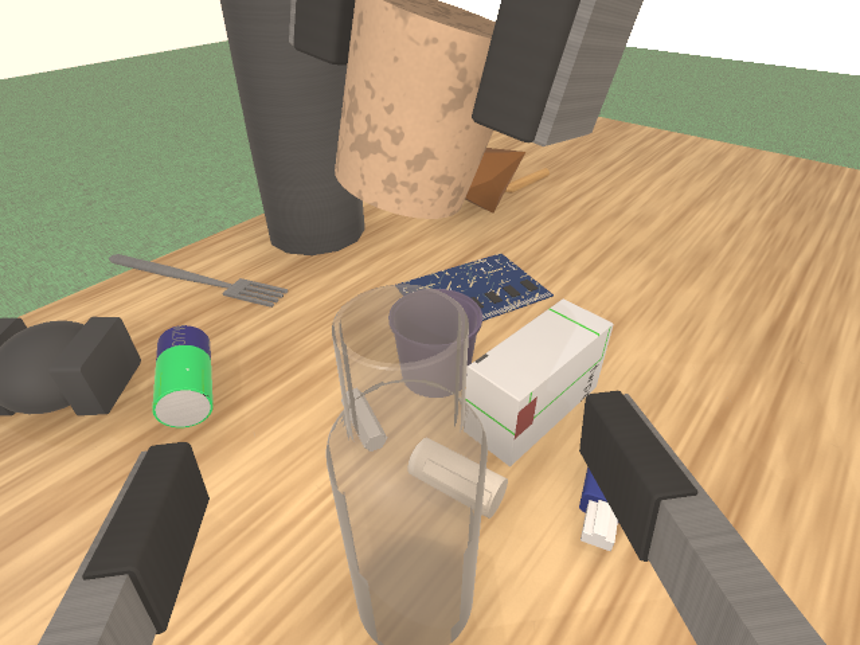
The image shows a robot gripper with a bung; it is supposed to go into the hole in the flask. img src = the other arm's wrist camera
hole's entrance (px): (400, 321)
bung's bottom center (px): (400, 185)
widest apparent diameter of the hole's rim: 122 px
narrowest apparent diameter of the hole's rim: 76 px
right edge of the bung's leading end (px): (461, 200)
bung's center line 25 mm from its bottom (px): (439, 38)
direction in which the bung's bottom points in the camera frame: [-0.28, 0.76, 0.59]
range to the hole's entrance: 11.0 cm
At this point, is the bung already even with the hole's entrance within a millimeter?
no
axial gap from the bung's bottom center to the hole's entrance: 29 mm
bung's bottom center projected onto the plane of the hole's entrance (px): (405, 311)
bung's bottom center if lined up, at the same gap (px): (393, 194)
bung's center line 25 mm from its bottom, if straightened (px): (393, 32)
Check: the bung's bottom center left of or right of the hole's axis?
right
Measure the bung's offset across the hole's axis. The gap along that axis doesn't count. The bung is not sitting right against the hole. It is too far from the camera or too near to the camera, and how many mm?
Too far from the camera, by 4 mm.
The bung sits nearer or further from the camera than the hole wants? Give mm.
Further, 4 mm.
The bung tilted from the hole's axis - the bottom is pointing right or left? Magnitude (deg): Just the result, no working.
left, 17°
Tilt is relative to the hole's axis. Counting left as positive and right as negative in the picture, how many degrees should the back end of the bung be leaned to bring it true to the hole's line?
17°
